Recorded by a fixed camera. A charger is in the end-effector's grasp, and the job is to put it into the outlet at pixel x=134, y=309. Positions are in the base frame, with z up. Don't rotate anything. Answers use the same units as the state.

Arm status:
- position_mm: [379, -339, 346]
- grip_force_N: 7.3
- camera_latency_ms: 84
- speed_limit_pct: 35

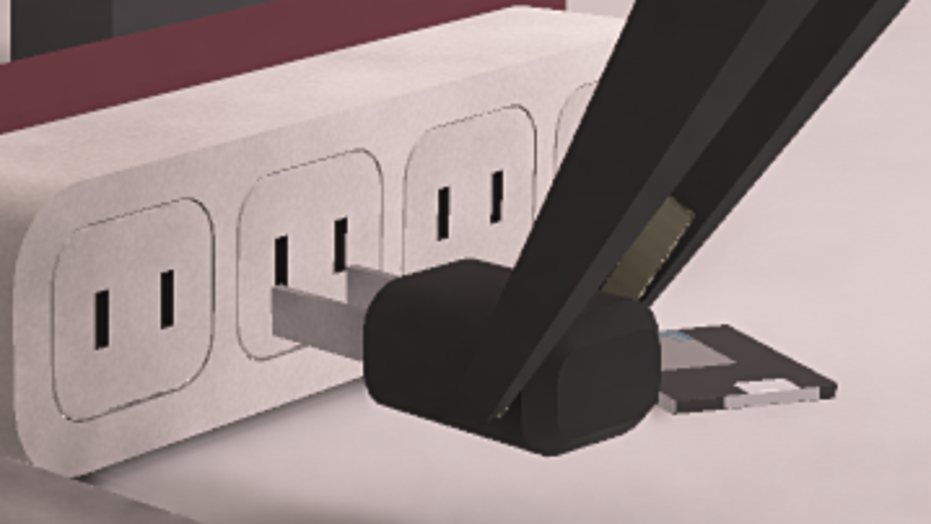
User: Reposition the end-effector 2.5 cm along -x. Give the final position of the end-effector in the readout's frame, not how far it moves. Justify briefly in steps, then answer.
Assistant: Now at [379, -339, 346]
Move by [-25, 0, 0]
x: 379 - 25 = 354
y: -339 + 0 = -339
z: 346 + 0 = 346
Answer: [354, -339, 346]
